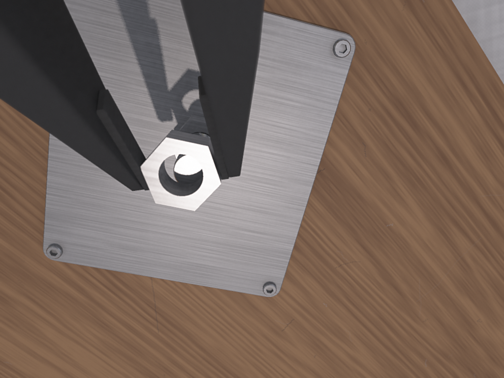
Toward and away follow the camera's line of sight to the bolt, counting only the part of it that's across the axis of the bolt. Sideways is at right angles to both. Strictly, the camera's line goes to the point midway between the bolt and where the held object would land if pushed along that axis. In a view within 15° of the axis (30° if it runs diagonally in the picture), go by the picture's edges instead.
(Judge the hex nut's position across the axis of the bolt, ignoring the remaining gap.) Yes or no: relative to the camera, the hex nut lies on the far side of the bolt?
No
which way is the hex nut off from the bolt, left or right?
left
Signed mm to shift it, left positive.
-2.7 mm
